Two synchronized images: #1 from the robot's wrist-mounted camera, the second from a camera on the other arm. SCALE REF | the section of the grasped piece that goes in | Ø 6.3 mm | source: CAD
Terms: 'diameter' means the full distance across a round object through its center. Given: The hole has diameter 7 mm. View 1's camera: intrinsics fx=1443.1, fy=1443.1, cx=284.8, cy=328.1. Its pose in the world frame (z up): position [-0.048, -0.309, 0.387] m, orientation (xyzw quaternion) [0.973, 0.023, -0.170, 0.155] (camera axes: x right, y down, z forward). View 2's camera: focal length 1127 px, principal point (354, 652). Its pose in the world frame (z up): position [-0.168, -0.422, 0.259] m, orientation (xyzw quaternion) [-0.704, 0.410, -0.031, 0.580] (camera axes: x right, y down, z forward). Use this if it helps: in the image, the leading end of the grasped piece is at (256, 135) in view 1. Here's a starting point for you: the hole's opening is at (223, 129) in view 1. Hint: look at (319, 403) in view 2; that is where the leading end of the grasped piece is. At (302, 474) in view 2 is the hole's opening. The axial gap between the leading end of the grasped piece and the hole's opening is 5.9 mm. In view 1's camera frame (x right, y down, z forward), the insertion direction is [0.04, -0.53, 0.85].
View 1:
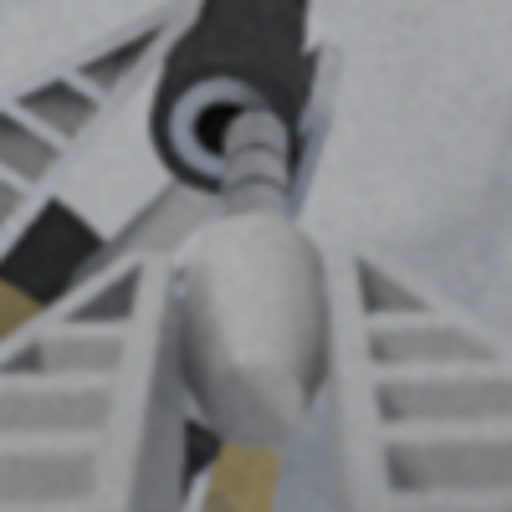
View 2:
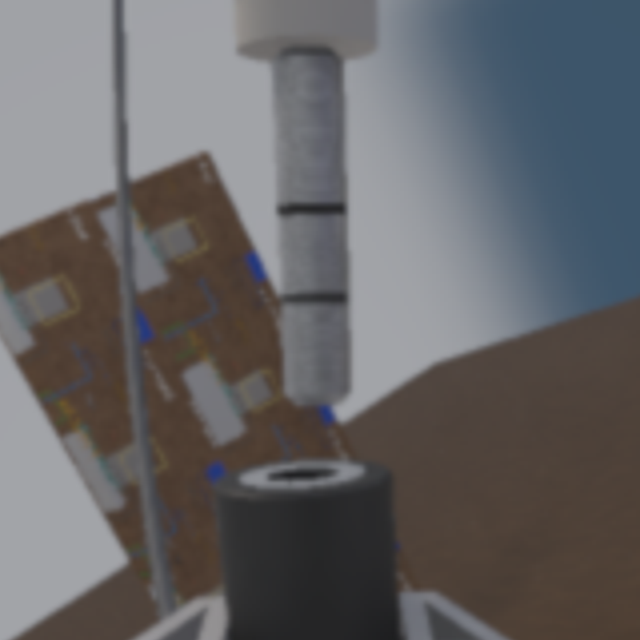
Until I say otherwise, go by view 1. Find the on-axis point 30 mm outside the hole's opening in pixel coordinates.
(199, 262)
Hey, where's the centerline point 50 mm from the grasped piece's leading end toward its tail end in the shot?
(253, 404)
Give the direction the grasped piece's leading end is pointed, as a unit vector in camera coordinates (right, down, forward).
[-0.01, -0.52, 0.85]
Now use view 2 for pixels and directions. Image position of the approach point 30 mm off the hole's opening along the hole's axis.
(275, 121)
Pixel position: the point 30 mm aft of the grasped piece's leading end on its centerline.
(307, 50)
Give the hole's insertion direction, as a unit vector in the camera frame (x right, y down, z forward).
[0.06, 0.94, 0.34]
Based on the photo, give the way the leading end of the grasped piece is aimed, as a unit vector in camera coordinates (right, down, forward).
[0.03, 0.95, 0.30]
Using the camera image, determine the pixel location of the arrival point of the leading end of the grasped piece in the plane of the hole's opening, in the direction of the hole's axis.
(323, 465)
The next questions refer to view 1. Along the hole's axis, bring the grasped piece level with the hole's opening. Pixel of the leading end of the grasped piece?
(259, 113)
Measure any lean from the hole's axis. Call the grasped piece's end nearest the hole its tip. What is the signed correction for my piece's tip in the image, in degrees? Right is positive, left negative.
3°
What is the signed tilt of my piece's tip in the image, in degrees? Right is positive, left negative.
-3°
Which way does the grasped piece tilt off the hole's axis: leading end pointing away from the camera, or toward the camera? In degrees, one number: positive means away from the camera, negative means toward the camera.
1
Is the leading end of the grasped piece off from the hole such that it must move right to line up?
No
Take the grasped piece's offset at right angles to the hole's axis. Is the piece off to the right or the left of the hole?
It's off to the right.
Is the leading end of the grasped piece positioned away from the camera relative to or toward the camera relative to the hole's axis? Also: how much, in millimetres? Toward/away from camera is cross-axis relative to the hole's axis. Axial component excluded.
Toward, 2.5 mm
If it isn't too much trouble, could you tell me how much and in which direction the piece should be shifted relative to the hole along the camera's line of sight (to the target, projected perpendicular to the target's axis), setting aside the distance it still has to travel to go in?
2.5 mm away from the camera
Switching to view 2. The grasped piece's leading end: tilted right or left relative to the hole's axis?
Left
